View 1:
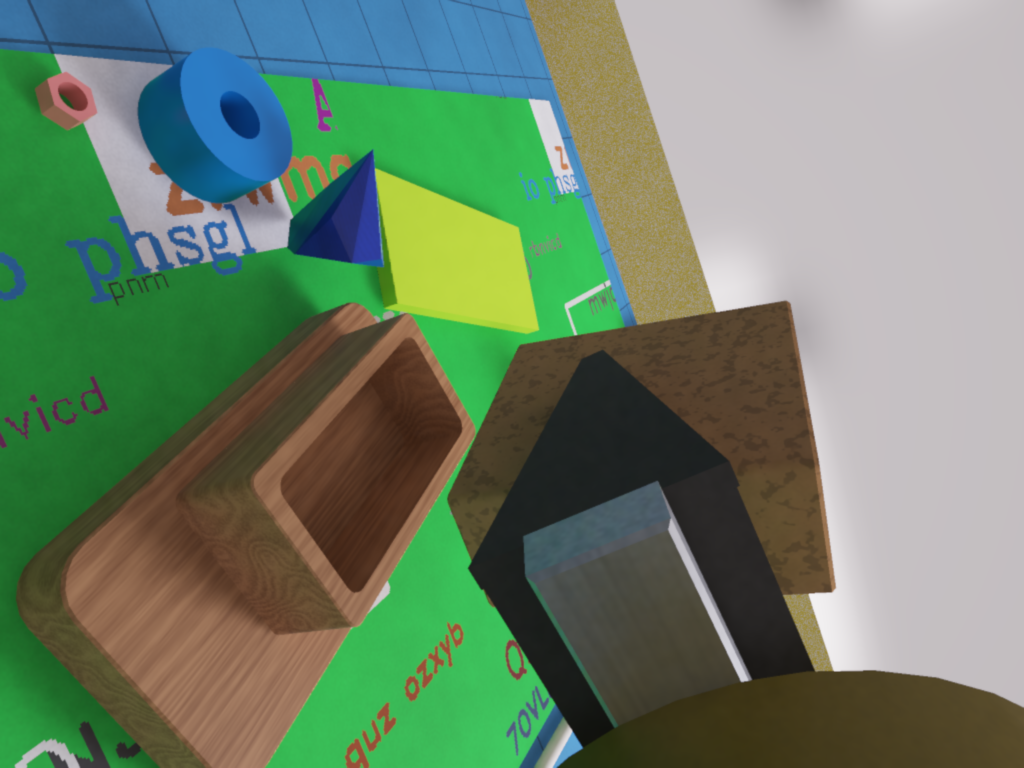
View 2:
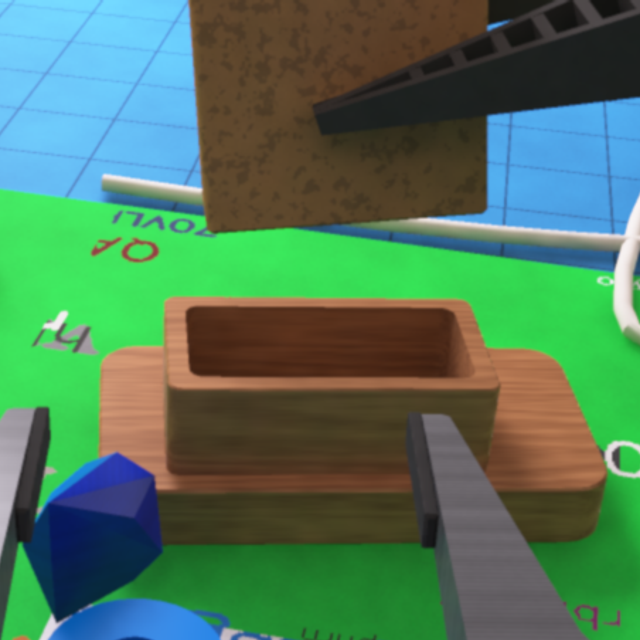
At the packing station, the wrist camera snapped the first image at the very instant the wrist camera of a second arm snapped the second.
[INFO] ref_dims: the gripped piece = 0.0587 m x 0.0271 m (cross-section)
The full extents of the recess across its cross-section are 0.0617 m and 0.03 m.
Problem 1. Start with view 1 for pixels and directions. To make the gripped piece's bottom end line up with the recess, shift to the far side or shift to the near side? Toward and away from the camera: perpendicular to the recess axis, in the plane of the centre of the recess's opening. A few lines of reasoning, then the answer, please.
View 1: leading end at (505, 461), recess at (386, 451)
View 2: leading end at (341, 206), recess at (327, 340)
Let g be the gap along the axis, d the offset away from view 1's camera, and s the offset downward in view 1
s ≈ 8.1 mm
In view 1 it looks 23.7 mm out along the axis: 0.78 g + 0.63 d - 0.02 s = 23.7
In view 2 it looks 0.5 mm across the axis (right is positive): -0.94 d + 0.35 s = 0.5
Solving: g = 28.6 mm, d = 2.5 mm
So: near side

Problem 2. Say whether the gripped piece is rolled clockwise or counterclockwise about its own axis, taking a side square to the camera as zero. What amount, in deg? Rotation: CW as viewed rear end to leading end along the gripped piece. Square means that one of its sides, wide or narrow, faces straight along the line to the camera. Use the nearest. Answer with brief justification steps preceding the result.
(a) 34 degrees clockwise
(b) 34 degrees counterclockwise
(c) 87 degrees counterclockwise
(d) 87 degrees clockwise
Across its leading end, its midline runs from (487, 410) to (522, 508)
Square to the camera, that would run from (499, 401) to (512, 522)
So it's rolled about 34° counterclockwise
So: b

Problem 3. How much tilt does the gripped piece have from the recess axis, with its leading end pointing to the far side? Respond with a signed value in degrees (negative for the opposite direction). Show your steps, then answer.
If it were straight, the gripped piece would be seen about 59° from end-on
It's seen about 69° from end-on
Its rear end leans 69 - 59 = 10° to the far side, so its leading end points to the near side
So: -10

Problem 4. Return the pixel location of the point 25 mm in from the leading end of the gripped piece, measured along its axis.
(621, 448)

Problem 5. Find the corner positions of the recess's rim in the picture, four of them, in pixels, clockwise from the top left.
(410, 332), (465, 427), (356, 599), (274, 485)

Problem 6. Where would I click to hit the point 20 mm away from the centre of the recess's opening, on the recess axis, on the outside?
(457, 433)

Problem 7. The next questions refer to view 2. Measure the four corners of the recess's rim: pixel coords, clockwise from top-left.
(184, 305), (452, 307), (477, 378), (189, 377)

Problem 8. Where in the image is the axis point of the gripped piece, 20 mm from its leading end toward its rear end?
(337, 114)

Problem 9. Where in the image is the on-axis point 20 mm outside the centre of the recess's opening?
(334, 260)

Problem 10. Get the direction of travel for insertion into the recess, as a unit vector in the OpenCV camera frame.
[-0.06, 0.84, 0.54]

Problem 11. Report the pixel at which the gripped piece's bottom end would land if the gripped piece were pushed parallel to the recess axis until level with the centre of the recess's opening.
(331, 321)

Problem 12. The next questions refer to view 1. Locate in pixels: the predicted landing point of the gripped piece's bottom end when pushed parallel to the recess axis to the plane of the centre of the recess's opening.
(400, 484)
